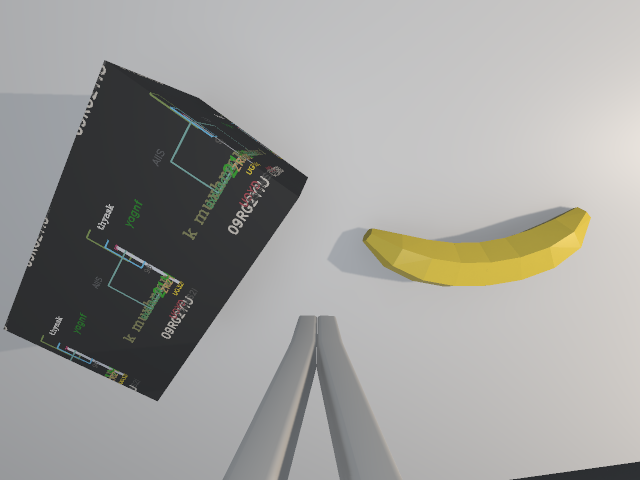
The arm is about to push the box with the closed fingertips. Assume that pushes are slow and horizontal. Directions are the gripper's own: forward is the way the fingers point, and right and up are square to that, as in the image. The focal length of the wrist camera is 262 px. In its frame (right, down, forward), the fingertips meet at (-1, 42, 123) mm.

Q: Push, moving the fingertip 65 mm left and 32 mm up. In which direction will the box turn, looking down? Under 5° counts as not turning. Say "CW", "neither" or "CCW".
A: neither
